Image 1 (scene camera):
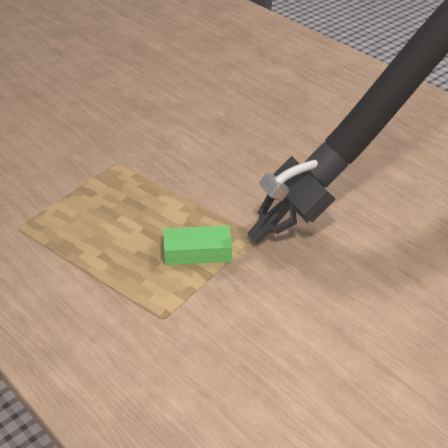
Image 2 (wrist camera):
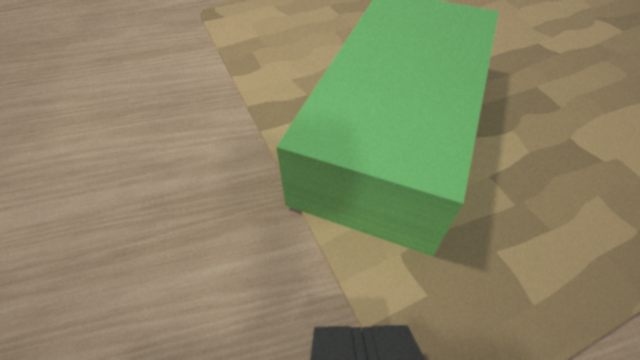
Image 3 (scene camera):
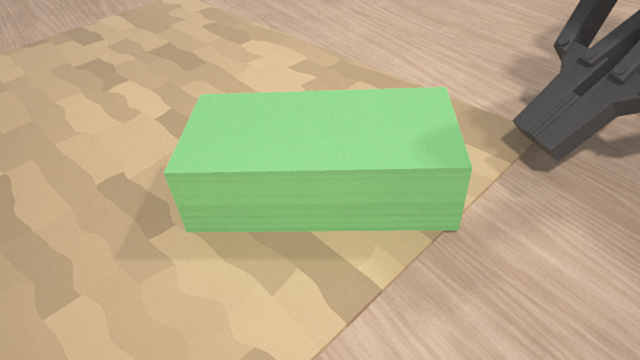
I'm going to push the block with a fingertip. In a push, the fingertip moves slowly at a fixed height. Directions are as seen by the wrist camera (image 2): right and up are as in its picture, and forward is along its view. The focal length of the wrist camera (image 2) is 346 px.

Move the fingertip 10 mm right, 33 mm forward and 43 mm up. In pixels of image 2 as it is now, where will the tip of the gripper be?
(379, 178)

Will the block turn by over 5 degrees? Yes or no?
No

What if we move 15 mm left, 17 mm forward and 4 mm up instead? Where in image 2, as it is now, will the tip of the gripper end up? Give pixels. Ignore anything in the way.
(304, 305)

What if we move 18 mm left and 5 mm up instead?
(291, 327)

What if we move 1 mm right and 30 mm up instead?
(363, 228)
